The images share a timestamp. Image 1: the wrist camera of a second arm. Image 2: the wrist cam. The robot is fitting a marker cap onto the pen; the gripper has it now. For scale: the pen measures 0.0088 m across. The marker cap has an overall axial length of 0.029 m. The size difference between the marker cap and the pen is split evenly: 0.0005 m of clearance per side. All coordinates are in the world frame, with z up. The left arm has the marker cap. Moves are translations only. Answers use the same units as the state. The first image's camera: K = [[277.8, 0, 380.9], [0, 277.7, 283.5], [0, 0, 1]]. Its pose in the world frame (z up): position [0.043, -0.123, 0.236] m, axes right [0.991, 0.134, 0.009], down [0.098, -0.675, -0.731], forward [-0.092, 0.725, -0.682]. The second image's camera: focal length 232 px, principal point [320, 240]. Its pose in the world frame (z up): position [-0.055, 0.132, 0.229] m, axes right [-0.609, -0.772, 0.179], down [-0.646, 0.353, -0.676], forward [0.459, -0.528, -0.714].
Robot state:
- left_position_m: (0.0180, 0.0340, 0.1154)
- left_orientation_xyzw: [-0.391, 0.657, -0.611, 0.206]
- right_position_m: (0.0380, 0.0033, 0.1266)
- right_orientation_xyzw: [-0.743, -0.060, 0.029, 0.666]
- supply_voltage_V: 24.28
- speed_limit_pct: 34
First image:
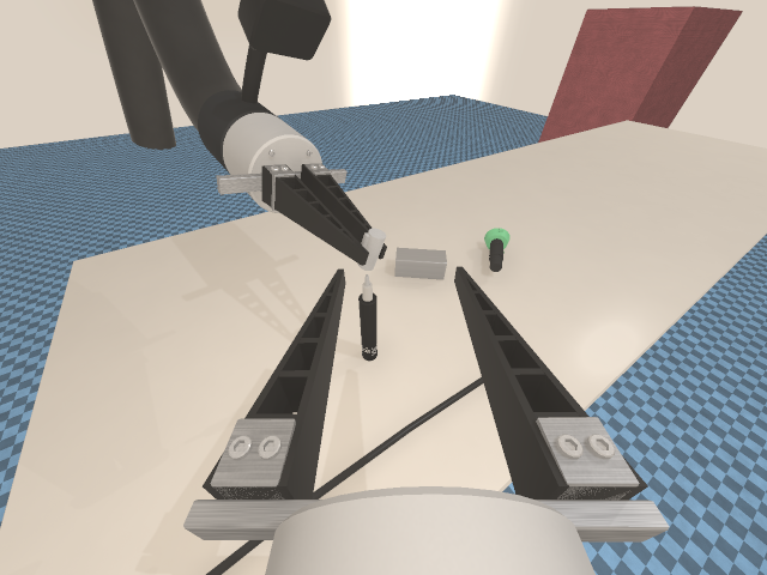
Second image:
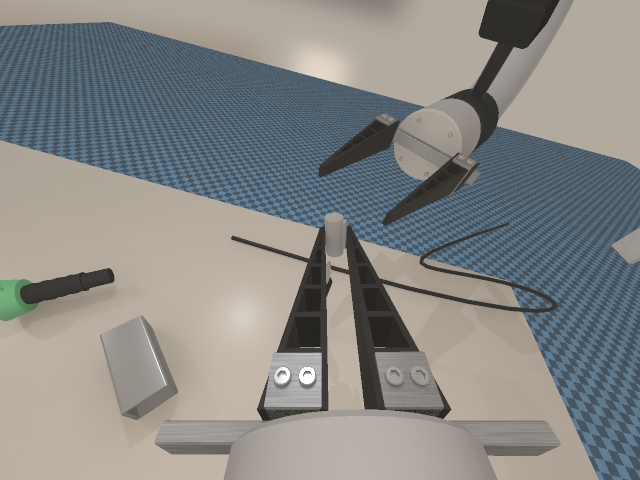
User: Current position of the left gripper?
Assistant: (0.0180, 0.0340, 0.1154)

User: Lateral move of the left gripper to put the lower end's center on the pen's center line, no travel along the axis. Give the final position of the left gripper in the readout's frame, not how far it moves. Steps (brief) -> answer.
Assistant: Now at (0.0180, 0.0340, 0.1154)
Move by (0.0003, 0.0017, 0.0000)
x: 0.0180 + 0.0003 = 0.0183
y: 0.0340 + 0.0017 = 0.0357
z: 0.1154 + 0.0000 = 0.1154
Final answer: (0.0183, 0.0357, 0.1154)

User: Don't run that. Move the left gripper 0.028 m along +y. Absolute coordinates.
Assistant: (0.0180, 0.0620, 0.1154)
